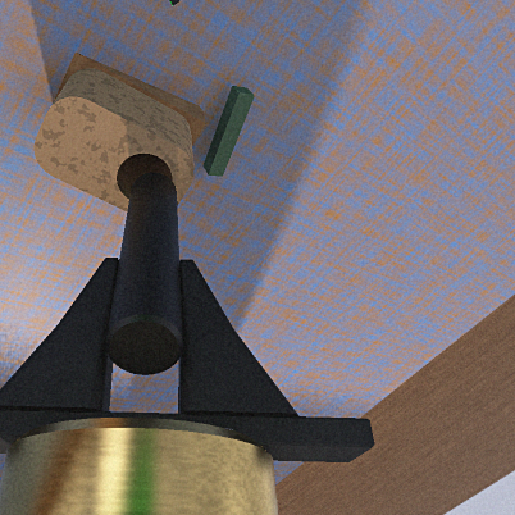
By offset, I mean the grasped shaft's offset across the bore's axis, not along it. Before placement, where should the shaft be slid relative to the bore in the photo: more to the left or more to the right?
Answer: It should be slid more to the left.
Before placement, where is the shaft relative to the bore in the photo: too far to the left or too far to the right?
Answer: It's too far to the right.
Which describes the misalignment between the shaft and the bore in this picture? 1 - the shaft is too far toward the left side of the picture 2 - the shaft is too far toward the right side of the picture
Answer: 2
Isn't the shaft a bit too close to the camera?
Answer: No
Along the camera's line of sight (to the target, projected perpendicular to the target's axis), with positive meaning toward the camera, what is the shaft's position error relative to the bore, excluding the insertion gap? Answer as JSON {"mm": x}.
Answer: {"mm": -5}
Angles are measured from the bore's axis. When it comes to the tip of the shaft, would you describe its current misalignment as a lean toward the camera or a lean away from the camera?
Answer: Away
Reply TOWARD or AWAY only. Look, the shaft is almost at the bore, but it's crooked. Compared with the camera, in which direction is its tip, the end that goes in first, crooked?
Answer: AWAY
